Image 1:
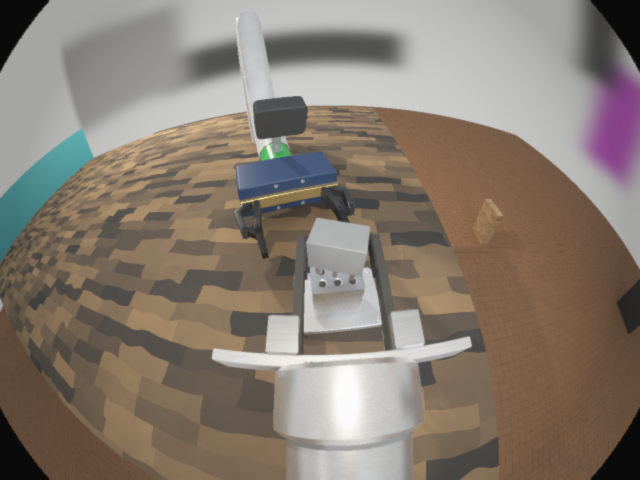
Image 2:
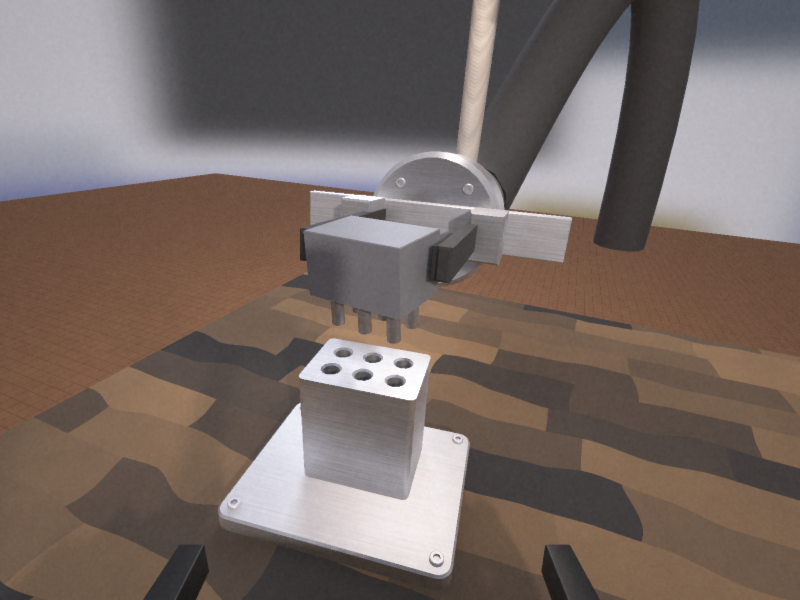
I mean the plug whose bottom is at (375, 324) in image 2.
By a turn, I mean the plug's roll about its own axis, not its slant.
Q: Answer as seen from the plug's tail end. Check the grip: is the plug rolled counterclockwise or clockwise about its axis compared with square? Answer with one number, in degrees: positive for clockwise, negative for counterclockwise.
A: 14
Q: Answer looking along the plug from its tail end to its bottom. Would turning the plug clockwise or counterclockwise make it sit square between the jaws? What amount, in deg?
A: Counterclockwise, 14 degrees
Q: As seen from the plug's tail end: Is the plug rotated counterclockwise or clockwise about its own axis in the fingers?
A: Clockwise
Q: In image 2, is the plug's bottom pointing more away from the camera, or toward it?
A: Away
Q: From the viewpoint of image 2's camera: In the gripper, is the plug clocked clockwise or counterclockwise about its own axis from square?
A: Clockwise
